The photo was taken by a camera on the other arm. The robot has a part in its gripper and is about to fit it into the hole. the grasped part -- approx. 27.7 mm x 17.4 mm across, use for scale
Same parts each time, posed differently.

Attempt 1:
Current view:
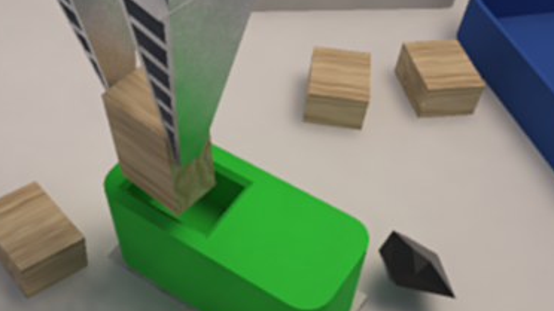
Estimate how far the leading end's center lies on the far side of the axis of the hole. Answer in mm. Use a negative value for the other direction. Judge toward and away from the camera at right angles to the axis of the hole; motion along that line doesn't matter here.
-1.0

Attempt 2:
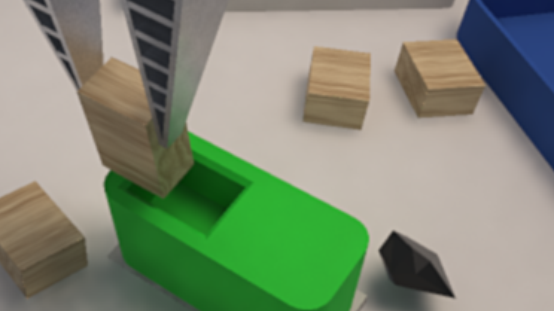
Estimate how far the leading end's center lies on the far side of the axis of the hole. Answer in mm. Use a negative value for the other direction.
10.4

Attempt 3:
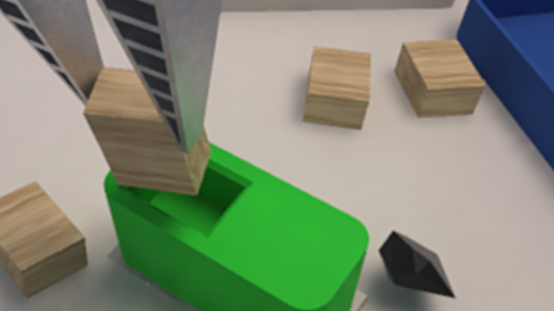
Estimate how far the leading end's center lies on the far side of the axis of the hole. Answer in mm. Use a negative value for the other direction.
-0.8

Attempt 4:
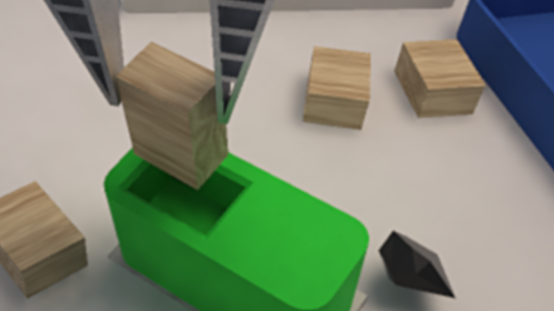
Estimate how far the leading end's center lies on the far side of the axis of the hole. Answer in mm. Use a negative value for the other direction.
7.9

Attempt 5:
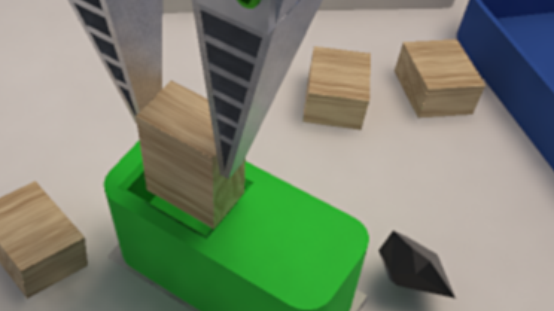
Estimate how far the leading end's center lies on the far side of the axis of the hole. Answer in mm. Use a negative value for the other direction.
-5.7

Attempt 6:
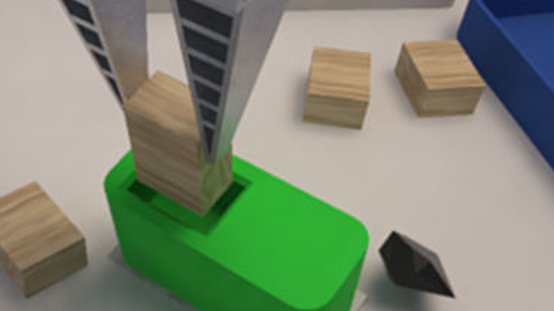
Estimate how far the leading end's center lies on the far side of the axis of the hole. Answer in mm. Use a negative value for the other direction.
0.0

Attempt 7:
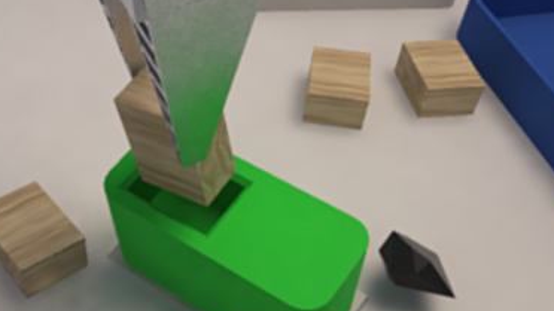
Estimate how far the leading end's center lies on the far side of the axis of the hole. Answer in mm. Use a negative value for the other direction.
1.8

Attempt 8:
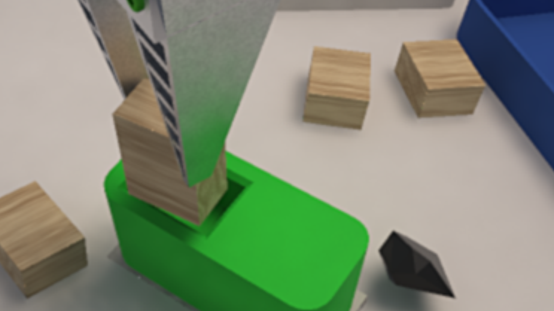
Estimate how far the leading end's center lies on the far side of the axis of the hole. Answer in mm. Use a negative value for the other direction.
-7.2
